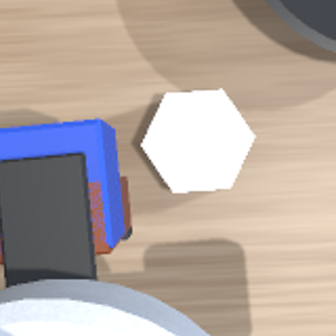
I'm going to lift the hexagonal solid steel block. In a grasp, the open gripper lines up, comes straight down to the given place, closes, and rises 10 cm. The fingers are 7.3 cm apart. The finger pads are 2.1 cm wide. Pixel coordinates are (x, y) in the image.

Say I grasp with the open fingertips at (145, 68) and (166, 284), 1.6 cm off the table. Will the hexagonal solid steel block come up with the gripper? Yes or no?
Yes
